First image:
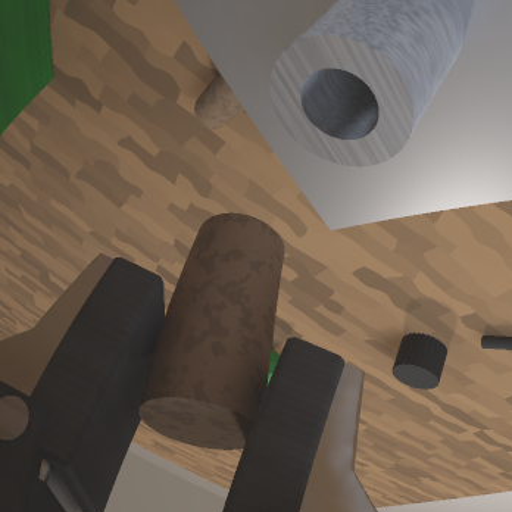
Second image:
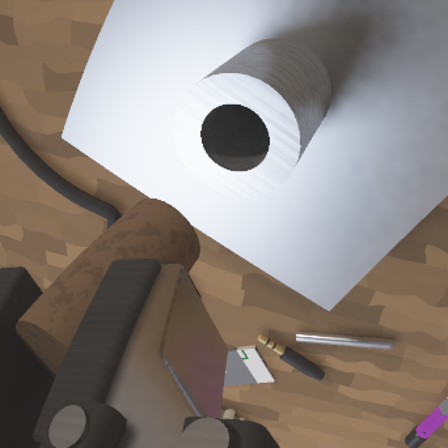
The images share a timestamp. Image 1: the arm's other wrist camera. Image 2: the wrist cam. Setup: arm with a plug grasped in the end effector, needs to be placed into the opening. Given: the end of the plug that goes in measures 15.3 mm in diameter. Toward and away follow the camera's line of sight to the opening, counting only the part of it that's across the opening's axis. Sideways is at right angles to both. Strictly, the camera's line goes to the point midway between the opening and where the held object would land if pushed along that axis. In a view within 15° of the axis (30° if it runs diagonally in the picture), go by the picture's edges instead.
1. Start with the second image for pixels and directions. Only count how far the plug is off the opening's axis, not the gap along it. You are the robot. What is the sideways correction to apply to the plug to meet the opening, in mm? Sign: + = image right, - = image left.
-1 mm
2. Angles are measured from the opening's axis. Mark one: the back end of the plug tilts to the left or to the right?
left
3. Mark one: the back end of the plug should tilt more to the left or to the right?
right
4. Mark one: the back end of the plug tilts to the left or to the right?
left
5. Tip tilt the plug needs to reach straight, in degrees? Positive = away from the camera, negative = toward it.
+12.1°
